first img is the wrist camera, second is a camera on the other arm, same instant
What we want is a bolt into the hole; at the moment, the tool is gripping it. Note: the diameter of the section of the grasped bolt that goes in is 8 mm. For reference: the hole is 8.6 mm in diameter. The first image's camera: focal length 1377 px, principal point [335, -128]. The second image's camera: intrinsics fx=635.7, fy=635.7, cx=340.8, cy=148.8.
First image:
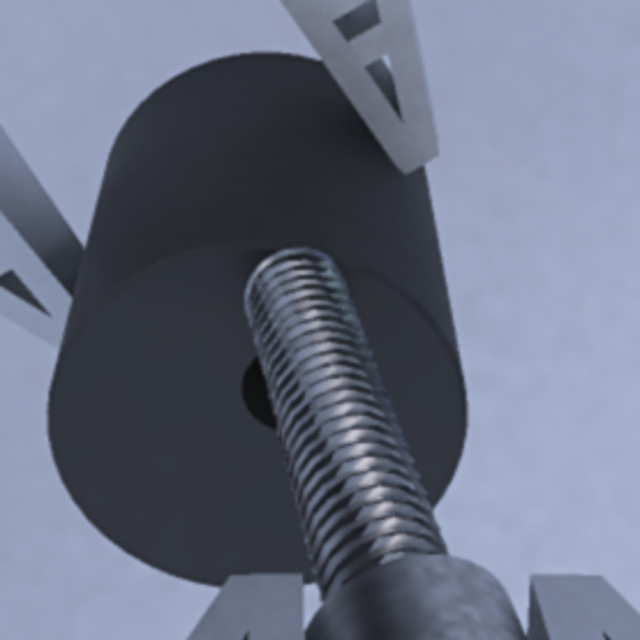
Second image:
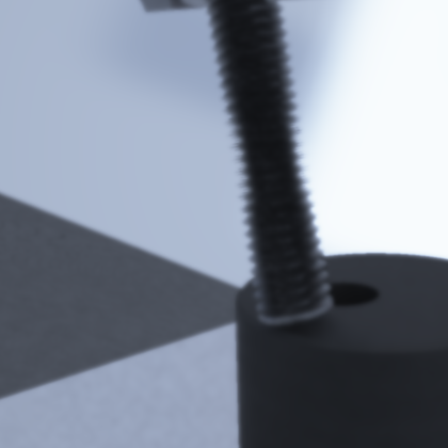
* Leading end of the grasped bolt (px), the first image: [293, 289]
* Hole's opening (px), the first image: [295, 388]
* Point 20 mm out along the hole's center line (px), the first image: [296, 587]
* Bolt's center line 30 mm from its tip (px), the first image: [390, 594]
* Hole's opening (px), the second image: [342, 293]
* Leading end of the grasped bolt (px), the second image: [296, 313]
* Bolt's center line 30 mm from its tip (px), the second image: [247, 26]
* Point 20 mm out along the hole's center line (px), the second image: [341, 122]
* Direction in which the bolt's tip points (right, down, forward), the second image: [0.17, 0.99, 0.01]
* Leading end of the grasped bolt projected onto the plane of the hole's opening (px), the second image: [296, 320]
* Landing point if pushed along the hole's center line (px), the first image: [293, 283]

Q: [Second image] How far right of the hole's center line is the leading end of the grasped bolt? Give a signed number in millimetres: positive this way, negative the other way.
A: -5.1

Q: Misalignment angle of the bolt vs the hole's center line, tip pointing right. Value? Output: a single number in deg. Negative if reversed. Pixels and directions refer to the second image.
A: 9

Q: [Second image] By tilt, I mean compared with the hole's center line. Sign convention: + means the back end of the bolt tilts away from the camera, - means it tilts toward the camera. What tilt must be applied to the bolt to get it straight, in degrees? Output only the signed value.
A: -6

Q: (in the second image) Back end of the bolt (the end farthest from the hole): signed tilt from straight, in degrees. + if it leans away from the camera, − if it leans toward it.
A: 6°

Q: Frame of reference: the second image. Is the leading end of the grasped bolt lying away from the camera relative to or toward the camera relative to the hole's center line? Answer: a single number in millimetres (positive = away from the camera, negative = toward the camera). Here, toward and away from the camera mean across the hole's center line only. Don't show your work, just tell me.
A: -8.3

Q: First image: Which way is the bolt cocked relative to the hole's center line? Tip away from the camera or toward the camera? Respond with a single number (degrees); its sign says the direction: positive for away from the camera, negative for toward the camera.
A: 0

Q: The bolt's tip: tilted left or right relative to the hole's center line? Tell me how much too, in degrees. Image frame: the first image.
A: Left, 11°
